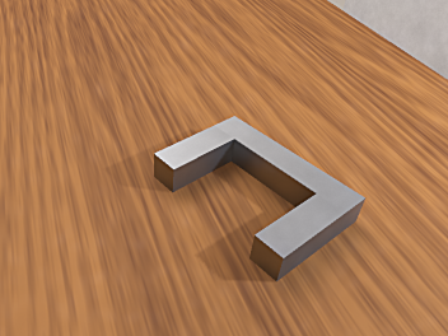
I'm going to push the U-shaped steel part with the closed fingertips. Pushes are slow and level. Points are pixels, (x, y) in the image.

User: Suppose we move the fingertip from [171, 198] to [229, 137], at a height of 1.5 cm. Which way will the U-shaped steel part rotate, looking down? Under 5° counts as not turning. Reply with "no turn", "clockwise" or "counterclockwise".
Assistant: clockwise
